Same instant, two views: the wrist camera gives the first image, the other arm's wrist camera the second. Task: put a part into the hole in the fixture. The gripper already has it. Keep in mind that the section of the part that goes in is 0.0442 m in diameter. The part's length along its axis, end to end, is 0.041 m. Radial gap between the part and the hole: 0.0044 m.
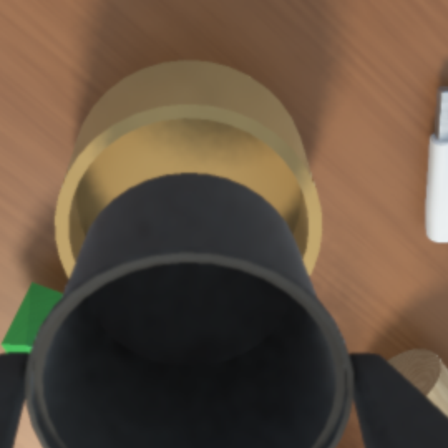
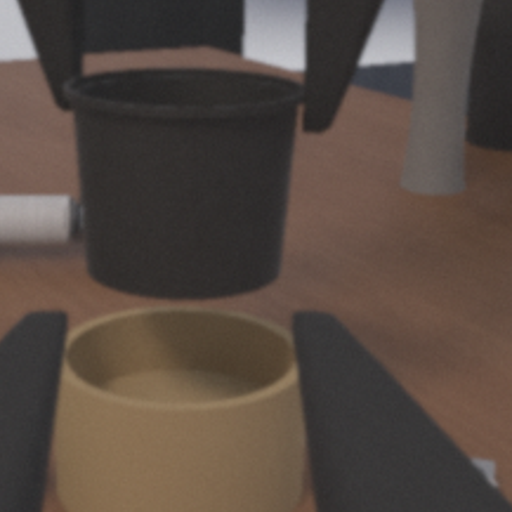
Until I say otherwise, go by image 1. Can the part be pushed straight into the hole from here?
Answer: Yes. It's lined up and straight, so slide it straight in.
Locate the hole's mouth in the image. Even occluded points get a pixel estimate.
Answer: (188, 234)
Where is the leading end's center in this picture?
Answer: (189, 276)
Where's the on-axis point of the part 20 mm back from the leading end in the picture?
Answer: (189, 329)
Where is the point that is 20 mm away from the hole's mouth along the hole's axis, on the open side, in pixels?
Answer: (188, 278)
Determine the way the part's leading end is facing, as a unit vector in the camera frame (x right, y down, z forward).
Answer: [-0.01, -0.50, 0.87]
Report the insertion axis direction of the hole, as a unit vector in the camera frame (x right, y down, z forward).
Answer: [-0.01, -0.50, 0.86]
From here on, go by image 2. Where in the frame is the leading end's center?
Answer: (183, 266)
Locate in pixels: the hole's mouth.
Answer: (180, 352)
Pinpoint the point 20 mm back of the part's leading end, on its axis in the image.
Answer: (184, 180)
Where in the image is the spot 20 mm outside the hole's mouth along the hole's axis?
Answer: (181, 271)
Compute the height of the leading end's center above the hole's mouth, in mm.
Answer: 20.9
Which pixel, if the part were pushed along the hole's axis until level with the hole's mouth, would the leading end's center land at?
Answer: (182, 351)
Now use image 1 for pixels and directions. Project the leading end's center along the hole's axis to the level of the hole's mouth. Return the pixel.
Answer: (189, 230)
